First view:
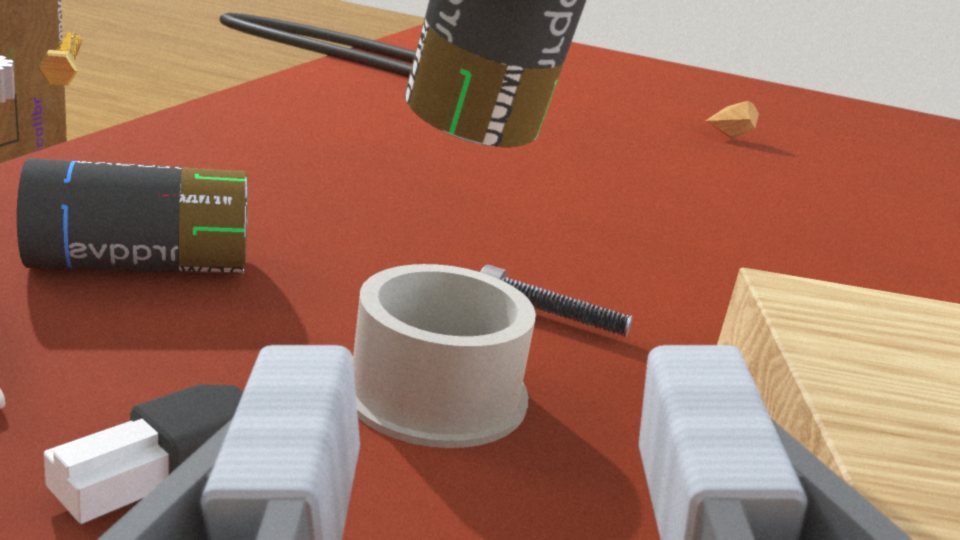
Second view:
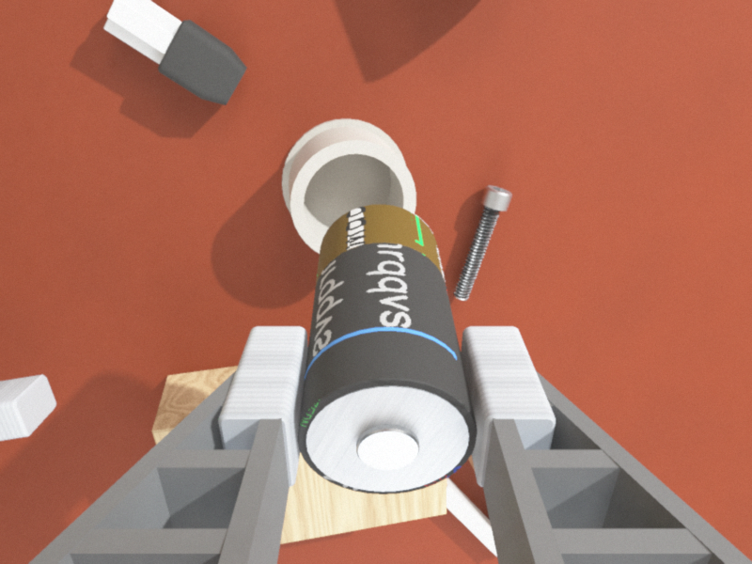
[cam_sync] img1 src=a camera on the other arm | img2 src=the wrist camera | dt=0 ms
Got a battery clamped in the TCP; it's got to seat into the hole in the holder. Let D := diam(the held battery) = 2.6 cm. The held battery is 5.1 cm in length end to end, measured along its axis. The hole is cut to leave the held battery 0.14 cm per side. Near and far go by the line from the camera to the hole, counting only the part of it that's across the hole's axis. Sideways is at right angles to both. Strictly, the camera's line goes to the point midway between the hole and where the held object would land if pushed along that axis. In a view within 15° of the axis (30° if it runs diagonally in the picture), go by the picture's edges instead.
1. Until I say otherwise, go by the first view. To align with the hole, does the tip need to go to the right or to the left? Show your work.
Tip at (472, 113), hole at (448, 301)
Gap along the axis ≈ 39.5 mm
Pushed straight in, it lands at (444, 300)
Its miss has a component of 4.5 px to the left
Scale that way ≈ 4.88 px/mm
Offset = 4.5 / 4.88 = 0.9 mm
Answer: right
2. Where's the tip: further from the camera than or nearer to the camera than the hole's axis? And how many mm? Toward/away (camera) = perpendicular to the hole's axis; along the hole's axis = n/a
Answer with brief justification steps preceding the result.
The first view: tip at (472, 113), hole at (448, 301)
The second view: tip at (378, 256), hole at (354, 204)
Let g be the gap along the axis, d the offset away from the first view's camera, and s the offset to the right in the first view
s ≈ -0.9 mm
In the first view it looks 35.5 mm out along the axis: 0.9 g + 0.44 d = 35.5
In the second view it looks 0.4 mm across the axis (right is positive): 0.96 d - 0.28 s = 0.4
Solving: g = 39.4 mm, d = 0.2 mm
Answer: further, 0.2 mm
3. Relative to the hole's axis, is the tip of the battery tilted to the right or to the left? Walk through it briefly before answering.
Tip at (472, 113)
20 mm back along its center line: (503, 11)
If it were straight, that would be at (488, 4)
The difference has a component of 15.9 px to the right
At about 5.67 px/mm, that's 15.9 / 5.67 = 2.8 mm
Its back end leans asin(2.8 / 20) = 8° that way, so its tip points to the left
Answer: left
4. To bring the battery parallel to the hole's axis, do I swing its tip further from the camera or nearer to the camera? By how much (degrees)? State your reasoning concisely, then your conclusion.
If it were straight, the battery would be seen about 76° from end-on
It's seen about 67° from end-on
Its back end leans 76 - 67 = 9° nearer to the camera, so its tip points further from the camera
Answer: nearer, 9°
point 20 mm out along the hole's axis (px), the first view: (462, 211)
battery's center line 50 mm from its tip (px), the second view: (387, 443)
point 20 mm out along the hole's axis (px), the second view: (365, 229)
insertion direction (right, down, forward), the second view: [-0.17, -0.44, 0.88]
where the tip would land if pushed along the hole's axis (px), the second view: (354, 201)
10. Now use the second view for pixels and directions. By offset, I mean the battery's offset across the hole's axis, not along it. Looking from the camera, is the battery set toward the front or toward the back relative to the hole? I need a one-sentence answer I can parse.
It is set toward the front.
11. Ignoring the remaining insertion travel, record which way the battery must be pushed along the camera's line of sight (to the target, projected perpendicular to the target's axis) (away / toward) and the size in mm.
Away, 0.9 mm
